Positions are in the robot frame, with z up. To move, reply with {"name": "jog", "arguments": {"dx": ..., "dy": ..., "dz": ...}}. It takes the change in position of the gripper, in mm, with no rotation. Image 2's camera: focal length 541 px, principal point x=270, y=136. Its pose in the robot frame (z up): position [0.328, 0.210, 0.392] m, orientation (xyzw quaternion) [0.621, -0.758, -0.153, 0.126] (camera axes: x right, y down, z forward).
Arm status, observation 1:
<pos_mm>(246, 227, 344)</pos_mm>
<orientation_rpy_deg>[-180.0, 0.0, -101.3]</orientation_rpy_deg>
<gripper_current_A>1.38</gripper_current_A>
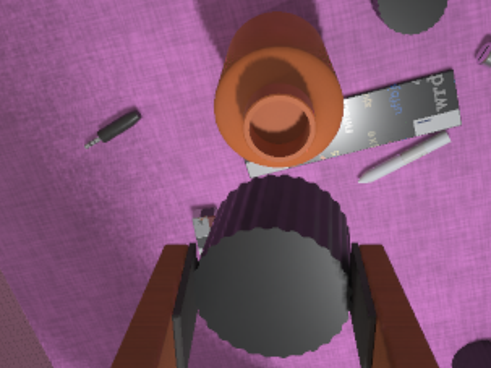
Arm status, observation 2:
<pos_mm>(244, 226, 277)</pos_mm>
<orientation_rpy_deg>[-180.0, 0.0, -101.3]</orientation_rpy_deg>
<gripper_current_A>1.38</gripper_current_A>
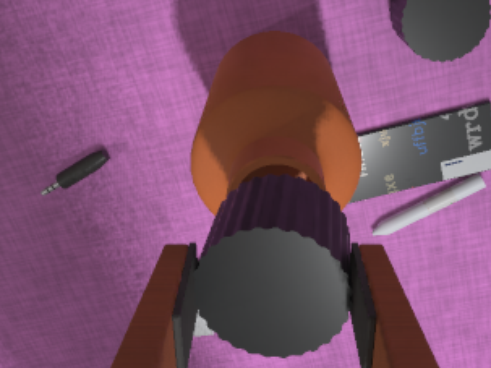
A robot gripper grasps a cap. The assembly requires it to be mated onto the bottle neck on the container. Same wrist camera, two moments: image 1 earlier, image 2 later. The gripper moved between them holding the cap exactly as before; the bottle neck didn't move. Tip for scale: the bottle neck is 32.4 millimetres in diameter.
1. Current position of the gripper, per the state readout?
(244, 226, 277)
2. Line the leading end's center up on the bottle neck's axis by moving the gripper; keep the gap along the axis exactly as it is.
{"name": "jog", "arguments": {"dx": 0, "dy": 1, "dz": 0}}
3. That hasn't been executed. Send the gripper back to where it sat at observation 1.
{"name": "jog", "arguments": {"dx": 2, "dy": 1, "dz": 67}}
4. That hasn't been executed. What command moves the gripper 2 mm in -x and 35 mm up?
{"name": "jog", "arguments": {"dx": -2, "dy": 0, "dz": 35}}
